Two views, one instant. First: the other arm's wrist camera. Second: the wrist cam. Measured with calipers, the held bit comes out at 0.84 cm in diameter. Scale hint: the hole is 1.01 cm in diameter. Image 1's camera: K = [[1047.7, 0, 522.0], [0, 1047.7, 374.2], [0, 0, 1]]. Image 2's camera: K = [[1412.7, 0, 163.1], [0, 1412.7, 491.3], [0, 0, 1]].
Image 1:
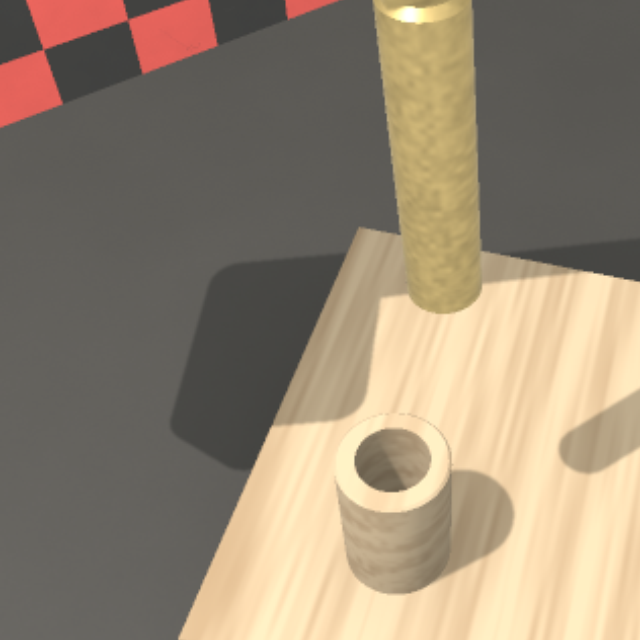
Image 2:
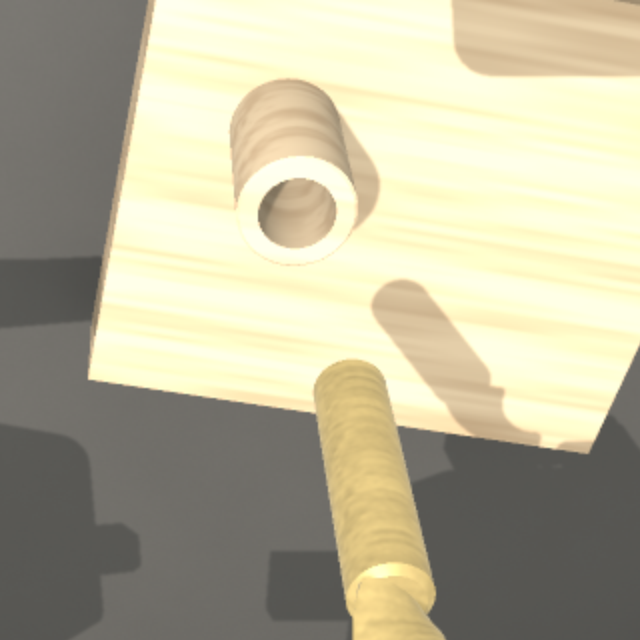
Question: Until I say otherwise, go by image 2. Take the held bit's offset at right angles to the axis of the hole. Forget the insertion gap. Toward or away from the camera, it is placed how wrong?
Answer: Too far away from the camera

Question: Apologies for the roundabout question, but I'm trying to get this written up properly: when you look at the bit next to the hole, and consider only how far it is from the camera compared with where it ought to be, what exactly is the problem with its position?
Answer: It's too far from the camera

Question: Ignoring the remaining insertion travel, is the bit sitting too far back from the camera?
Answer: Yes.

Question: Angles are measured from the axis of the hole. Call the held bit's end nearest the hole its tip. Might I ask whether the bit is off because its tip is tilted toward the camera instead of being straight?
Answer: No

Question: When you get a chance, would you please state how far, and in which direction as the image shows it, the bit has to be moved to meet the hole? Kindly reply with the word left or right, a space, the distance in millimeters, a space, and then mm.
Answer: left 3 mm

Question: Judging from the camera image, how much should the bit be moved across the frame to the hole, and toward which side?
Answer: 3 mm toward the left

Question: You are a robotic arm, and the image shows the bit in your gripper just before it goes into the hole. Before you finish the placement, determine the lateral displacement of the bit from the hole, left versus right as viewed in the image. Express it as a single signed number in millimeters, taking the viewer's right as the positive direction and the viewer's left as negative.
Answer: +3 mm
